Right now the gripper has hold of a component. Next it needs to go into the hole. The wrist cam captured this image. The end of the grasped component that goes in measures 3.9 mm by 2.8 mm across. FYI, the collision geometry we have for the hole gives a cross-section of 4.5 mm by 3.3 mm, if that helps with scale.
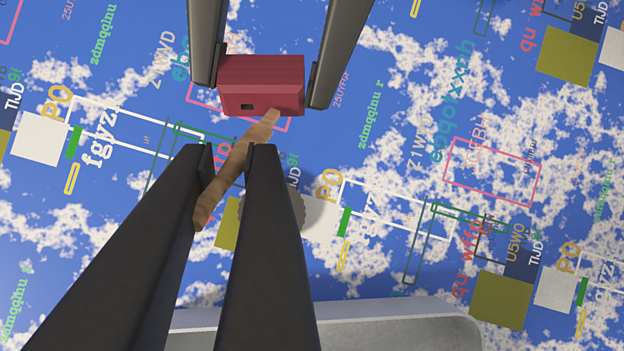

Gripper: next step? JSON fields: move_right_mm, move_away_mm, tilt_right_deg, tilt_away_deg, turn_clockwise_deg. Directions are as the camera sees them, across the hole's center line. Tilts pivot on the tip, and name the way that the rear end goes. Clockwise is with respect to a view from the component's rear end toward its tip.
{"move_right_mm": -10.4, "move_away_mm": 1.7, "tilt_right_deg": 24, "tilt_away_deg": 15, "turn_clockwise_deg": -2}
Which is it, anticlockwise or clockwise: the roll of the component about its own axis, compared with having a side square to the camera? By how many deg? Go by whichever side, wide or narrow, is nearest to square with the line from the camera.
Can't tell exactly from this view: somewhere between 1.0 deg clockwise and 36.0 deg anticlockwise. I'd look again from closer, or from another side.
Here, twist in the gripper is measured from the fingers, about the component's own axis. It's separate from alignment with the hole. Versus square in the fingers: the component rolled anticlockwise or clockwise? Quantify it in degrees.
Unclear from this view: somewhere between 21.0 deg clockwise and 16.0 deg anticlockwise. I'd look again from closer, or from another side.
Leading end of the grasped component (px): (275, 111)
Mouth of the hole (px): (247, 107)
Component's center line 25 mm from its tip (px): (243, 154)
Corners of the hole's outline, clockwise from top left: (240, 104), (252, 104), (253, 109), (241, 109)
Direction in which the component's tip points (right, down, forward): [0.38, -0.64, 0.67]
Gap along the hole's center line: 2.3 mm
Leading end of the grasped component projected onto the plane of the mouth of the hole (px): (275, 106)
